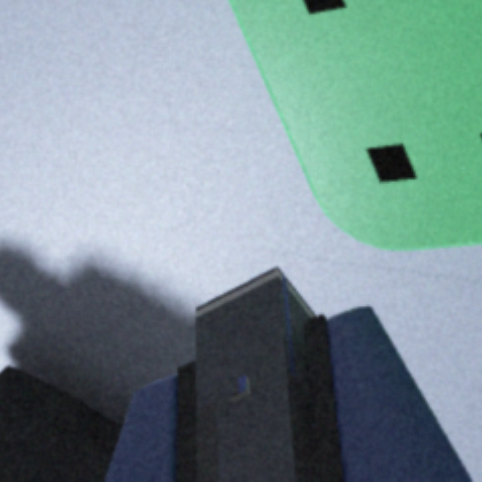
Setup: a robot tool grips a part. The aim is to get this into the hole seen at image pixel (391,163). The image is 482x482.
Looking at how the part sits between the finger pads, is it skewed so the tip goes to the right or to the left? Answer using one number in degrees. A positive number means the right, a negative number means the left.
0
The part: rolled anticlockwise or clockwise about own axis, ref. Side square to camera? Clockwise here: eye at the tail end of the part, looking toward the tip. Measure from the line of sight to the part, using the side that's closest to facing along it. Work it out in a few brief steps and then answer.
Across its tip, its midline runs from (249, 300) to (287, 281)
Square to the camera, that would run from (246, 292) to (290, 289)
So it's rolled about 29° anticlockwise
Answer: Anticlockwise
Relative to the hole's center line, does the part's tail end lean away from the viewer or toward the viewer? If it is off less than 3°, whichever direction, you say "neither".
Toward
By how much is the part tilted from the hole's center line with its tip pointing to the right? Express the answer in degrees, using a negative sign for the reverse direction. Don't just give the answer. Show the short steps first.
Tip at (268, 290)
10 mm back along its center line: (274, 375)
If it were straight, that would be at (222, 370)
The difference has a component of 48.1 px to the right
At about 12.79 px/mm, that's 48.1 / 12.79 = 3.8 mm
Its tail end leans asin(3.8 / 10) = 22° that way, so its tip points to the left
Answer: -22
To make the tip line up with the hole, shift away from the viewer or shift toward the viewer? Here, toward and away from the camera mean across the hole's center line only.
Away
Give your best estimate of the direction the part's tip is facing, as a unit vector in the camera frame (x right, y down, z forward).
[0.00, -0.43, 0.90]
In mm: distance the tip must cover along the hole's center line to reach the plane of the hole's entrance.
29.1 mm
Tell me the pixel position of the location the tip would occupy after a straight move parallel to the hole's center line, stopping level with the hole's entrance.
(374, 108)
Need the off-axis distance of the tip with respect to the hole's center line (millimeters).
6.6
